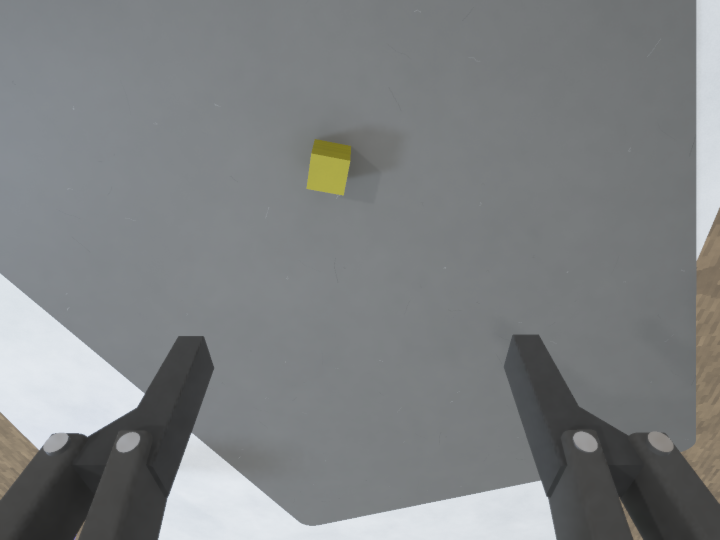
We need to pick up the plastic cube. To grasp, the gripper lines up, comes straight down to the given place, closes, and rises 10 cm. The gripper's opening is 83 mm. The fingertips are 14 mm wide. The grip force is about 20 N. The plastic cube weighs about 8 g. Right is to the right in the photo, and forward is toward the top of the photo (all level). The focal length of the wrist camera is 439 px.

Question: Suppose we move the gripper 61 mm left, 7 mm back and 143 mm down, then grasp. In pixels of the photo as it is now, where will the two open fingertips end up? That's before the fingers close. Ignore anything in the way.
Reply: (174, 165) and (325, 163)

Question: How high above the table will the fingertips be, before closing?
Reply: 12 mm

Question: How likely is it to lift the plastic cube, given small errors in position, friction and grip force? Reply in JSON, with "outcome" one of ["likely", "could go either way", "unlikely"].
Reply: {"outcome": "unlikely"}

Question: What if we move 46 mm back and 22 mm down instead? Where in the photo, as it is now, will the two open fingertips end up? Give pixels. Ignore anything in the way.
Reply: (250, 391) and (468, 391)

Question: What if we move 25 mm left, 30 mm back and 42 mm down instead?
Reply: (192, 324) and (401, 323)

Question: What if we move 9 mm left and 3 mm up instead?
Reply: (175, 359) and (478, 358)

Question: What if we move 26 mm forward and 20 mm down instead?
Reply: (209, 234) and (508, 232)

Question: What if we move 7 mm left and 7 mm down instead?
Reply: (192, 334) and (476, 332)

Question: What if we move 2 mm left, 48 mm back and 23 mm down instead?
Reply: (247, 392) and (462, 392)

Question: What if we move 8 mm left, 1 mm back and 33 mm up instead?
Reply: (131, 471) and (508, 471)

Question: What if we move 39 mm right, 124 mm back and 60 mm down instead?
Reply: (355, 424) and (504, 424)
